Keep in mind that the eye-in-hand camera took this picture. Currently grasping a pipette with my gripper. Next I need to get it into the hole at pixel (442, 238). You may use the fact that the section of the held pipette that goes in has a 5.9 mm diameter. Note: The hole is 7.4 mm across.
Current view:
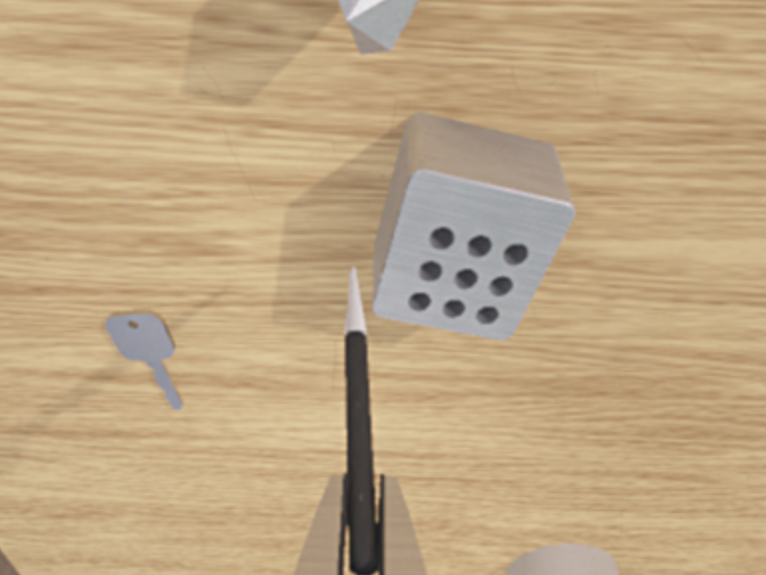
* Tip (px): (353, 269)
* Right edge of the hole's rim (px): (454, 238)
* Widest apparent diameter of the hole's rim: 26 px
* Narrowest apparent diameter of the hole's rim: 23 px
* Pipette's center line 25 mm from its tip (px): (354, 321)
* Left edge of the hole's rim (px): (429, 239)
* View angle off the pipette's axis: 32°
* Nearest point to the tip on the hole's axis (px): (443, 251)
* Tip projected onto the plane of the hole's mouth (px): (353, 256)
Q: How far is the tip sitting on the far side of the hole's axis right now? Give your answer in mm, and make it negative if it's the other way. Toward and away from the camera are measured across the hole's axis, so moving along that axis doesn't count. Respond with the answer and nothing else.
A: 5
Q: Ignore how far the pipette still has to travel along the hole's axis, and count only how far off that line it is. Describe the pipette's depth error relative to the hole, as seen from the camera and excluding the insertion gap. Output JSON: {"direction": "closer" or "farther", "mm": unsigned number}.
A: {"direction": "farther", "mm": 5}
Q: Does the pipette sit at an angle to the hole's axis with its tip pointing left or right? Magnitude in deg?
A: 3° left
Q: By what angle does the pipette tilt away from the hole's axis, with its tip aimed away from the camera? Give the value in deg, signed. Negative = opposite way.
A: 3
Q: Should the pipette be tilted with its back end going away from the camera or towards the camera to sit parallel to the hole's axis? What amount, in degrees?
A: 3° away
